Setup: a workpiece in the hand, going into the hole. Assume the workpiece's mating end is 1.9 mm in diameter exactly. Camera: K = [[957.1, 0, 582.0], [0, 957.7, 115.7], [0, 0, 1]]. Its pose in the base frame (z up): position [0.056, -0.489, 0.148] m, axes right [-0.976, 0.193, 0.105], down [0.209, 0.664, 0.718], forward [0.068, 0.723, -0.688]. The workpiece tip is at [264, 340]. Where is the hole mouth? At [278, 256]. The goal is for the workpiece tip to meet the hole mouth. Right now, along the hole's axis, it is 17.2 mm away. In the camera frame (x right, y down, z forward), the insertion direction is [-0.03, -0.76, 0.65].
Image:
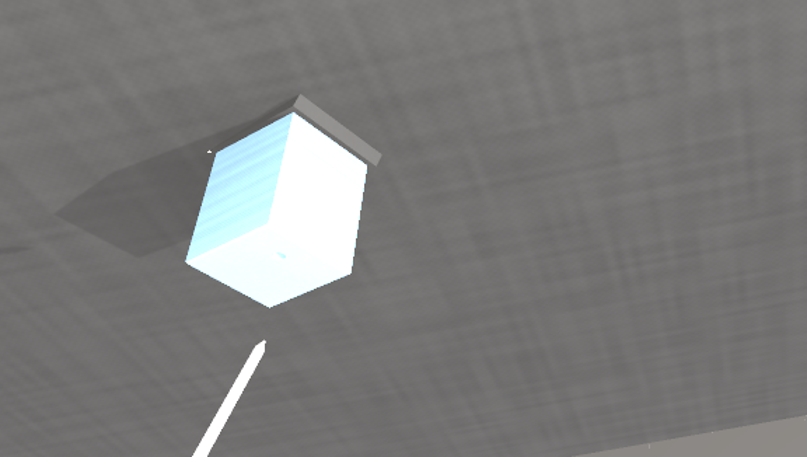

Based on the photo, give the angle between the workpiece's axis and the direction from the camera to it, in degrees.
36.7 degrees
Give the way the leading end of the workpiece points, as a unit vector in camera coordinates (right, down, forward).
[0.00, -0.33, 0.94]
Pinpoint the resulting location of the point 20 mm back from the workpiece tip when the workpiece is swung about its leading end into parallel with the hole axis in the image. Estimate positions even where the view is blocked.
[242, 444]
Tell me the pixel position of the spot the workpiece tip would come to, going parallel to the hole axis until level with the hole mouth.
[280, 262]
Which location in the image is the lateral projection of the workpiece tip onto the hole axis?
[261, 334]
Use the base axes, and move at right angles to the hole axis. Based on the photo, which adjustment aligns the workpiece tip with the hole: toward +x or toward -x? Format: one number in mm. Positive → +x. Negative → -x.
-0.6
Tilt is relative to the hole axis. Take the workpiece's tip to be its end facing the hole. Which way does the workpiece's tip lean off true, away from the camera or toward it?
Away
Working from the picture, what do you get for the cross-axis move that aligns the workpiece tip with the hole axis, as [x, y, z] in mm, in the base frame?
[-0.6, -2.3, 0.1]
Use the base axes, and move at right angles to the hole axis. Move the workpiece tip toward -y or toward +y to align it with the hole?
-y
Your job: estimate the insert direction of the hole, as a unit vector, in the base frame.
[-0.09, -0.04, -1.00]
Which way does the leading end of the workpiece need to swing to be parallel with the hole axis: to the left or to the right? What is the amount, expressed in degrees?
Left, 10.6 degrees
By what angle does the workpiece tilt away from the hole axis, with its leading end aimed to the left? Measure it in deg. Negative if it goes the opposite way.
-10.6
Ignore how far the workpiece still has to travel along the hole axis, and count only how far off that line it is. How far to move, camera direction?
2.3 mm toward the camera.
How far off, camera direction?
2.3 mm too far from the camera.
